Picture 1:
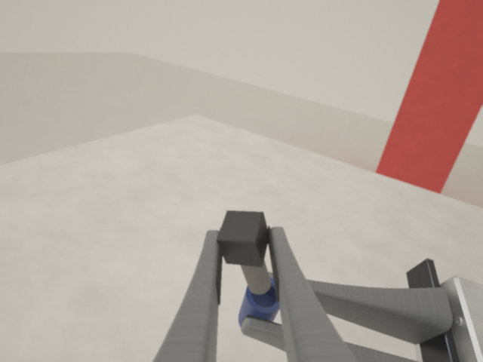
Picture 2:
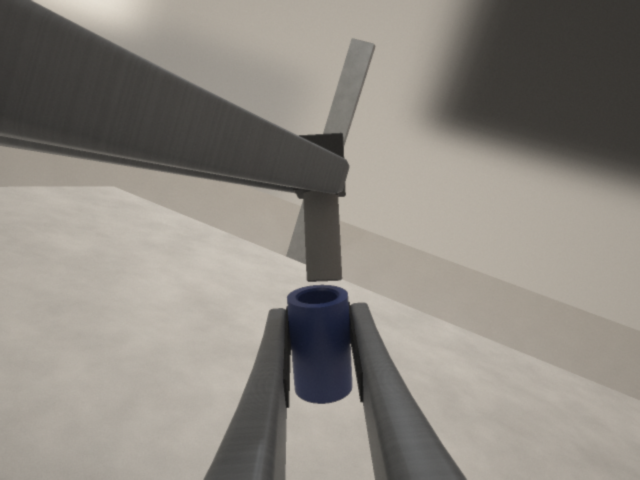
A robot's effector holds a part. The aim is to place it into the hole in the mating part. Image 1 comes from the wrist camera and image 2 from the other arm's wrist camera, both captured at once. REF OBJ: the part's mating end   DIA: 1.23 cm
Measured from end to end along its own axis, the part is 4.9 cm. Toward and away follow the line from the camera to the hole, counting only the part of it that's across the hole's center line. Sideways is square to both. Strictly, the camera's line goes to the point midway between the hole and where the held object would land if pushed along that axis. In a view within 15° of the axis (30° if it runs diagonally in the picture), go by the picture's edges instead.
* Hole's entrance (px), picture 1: [264, 293]
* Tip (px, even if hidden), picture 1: [259, 284]
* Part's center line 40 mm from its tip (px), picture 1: [244, 237]
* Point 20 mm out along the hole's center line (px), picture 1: [272, 275]
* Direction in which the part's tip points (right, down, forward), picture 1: [0.21, 0.73, 0.65]
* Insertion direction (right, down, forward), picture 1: [-0.13, 0.68, 0.72]
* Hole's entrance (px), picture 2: [317, 295]
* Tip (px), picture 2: [324, 281]
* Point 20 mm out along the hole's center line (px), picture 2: [313, 237]
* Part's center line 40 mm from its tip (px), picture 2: [319, 166]
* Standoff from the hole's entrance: 3 mm
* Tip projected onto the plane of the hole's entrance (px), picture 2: [325, 290]
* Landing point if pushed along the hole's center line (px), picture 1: [258, 287]
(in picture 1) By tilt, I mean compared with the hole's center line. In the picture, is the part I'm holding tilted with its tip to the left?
No
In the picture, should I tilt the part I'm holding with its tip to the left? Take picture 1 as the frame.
Yes
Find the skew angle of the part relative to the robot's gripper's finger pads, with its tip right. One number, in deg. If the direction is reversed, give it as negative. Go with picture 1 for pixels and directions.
+9.7
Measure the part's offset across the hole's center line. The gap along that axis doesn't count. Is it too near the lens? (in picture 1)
No
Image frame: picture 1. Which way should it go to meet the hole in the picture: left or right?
Right
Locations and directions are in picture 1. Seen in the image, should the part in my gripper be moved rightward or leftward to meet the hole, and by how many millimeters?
Rightward, 4 mm
